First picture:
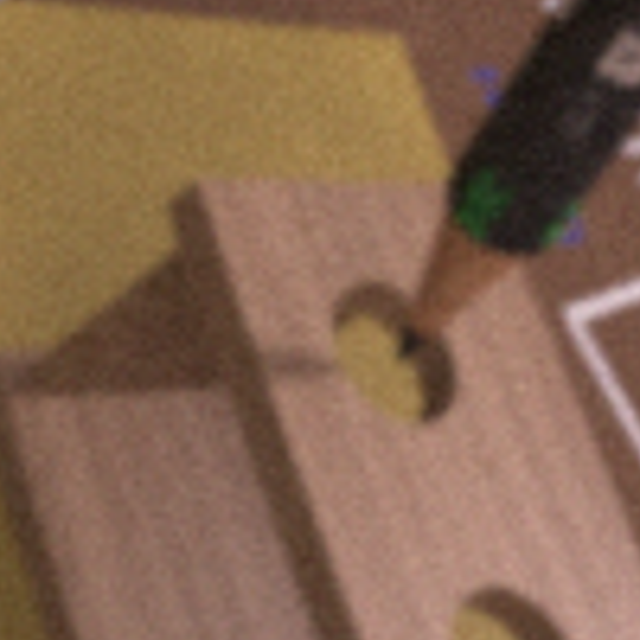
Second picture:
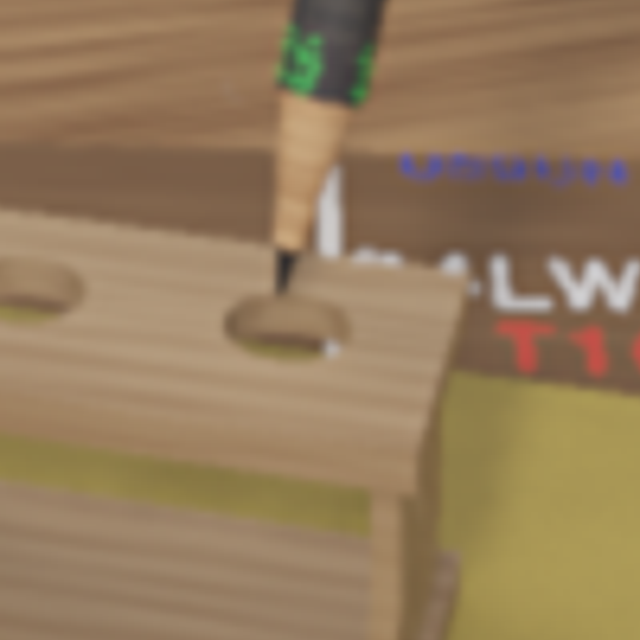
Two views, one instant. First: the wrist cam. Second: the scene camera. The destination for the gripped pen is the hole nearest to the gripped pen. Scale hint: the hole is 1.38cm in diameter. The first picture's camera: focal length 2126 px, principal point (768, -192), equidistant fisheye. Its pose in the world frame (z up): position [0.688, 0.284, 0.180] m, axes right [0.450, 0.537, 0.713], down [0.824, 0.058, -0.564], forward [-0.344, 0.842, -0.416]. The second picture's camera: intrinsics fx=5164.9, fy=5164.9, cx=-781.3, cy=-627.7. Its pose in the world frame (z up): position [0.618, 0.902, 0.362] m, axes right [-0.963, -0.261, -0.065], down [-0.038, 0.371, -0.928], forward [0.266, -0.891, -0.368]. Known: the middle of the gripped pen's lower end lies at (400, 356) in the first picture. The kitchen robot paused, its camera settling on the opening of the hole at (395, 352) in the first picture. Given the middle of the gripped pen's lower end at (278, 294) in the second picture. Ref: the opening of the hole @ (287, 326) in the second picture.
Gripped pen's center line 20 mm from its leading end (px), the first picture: (489, 225)
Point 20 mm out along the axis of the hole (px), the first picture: (548, 248)
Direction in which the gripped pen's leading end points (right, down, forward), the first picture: [-0.46, 0.69, 0.56]
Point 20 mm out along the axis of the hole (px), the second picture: (289, 163)
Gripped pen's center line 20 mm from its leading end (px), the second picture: (315, 117)
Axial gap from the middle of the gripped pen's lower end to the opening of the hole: 2 mm
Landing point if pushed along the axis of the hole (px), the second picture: (278, 313)
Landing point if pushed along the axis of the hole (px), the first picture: (382, 368)

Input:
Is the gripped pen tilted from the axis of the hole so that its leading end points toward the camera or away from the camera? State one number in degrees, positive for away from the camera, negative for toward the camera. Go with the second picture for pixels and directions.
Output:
-15

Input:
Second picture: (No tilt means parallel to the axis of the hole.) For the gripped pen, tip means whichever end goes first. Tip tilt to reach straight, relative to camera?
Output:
15° away from the camera.

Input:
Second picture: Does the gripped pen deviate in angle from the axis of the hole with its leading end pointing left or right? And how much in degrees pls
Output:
11° left

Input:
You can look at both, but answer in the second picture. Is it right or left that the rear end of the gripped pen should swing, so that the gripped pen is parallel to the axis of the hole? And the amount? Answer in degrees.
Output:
11° left

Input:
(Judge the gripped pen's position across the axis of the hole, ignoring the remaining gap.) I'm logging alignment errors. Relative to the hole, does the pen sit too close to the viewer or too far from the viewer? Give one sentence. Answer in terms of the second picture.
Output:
It sits too far from the viewer.

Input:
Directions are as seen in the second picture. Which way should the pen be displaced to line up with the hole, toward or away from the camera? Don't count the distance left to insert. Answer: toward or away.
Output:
toward

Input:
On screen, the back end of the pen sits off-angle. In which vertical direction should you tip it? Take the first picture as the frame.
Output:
Down

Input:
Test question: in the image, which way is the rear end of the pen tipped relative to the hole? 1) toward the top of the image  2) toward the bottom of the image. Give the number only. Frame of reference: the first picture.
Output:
1
